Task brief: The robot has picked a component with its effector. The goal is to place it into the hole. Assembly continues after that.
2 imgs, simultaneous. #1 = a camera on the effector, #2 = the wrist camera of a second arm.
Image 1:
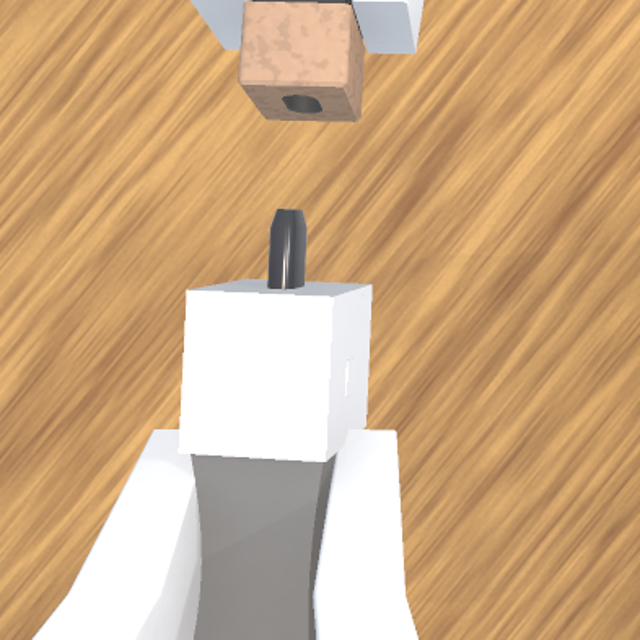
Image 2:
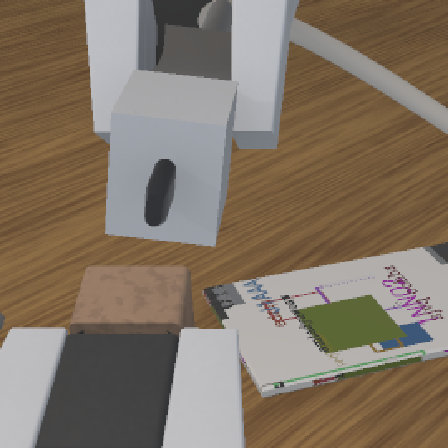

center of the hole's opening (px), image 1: (302, 104)
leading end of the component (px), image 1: (289, 209)
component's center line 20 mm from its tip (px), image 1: (279, 421)
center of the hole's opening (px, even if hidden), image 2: (143, 314)
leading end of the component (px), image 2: (153, 210)
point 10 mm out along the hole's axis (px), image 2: (156, 250)
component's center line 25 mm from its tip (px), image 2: (185, 121)
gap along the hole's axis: 12 mm
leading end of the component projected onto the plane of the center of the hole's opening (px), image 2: (138, 282)
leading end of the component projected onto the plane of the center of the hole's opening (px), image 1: (297, 92)
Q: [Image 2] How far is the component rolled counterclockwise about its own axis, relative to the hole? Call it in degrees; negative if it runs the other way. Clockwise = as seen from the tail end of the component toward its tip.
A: 7
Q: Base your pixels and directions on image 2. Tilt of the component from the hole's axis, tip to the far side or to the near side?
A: near side
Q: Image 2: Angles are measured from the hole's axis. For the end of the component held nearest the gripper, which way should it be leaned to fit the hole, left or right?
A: left
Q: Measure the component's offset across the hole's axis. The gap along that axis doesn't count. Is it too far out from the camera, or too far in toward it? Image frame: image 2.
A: Too far in toward the camera, 4 mm.
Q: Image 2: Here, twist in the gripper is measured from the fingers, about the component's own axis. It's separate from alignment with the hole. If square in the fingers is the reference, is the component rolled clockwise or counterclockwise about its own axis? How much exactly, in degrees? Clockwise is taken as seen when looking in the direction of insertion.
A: 7° counterclockwise
